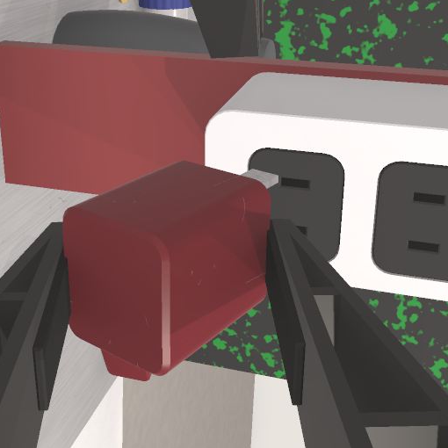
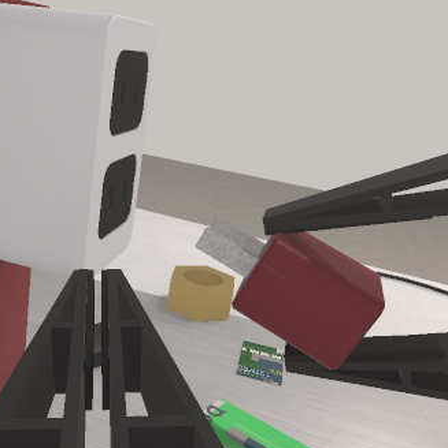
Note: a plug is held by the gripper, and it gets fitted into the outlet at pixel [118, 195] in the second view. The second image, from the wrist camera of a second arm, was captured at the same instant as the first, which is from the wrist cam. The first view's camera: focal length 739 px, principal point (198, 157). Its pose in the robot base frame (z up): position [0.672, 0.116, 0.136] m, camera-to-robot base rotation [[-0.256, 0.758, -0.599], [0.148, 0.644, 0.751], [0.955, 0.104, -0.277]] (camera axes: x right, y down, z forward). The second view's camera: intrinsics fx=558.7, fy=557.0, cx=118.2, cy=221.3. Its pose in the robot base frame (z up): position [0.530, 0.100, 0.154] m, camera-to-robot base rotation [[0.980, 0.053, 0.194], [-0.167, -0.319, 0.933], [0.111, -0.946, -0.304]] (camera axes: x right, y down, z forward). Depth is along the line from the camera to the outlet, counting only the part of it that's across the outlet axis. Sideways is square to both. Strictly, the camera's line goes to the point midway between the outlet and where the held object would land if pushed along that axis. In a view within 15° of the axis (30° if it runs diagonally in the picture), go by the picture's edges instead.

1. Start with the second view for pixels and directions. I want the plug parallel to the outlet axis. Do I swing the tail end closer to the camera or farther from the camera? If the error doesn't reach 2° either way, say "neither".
closer

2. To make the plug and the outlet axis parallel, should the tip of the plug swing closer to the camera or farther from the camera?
farther

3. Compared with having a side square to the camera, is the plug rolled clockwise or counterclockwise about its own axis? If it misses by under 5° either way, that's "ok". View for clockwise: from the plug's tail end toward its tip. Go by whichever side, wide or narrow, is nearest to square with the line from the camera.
counterclockwise

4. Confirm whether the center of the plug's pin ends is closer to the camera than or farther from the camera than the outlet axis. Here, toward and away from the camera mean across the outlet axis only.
closer

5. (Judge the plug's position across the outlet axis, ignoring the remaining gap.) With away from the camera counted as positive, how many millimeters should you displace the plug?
13.3 mm

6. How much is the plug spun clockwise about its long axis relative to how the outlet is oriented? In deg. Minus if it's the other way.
0

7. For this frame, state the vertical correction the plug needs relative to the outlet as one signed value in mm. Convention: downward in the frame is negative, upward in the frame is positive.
+4.8 mm

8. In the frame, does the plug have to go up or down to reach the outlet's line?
It has to go up in the frame.

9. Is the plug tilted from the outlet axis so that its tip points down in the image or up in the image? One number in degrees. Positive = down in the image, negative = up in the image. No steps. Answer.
-19

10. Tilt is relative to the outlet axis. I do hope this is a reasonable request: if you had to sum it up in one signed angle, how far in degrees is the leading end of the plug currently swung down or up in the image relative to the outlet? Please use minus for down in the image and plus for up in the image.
+19°
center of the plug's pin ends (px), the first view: (264, 203)
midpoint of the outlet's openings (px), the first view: (293, 206)
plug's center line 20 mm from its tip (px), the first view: (207, 236)
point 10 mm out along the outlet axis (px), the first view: (285, 223)
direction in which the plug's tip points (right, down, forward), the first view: [0.60, -0.26, 0.75]
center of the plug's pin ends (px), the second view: (206, 230)
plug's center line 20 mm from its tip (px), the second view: (270, 269)
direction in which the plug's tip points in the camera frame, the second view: [-0.83, -0.52, 0.20]
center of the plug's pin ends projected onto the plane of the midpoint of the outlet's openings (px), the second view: (101, 208)
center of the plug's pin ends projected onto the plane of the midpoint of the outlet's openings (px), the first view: (292, 153)

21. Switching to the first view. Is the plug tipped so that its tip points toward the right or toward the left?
Its tip points toward the right.

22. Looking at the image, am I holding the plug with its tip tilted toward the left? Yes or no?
No

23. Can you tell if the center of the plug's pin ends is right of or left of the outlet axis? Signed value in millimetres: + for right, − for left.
-6.0

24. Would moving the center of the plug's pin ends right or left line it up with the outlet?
right
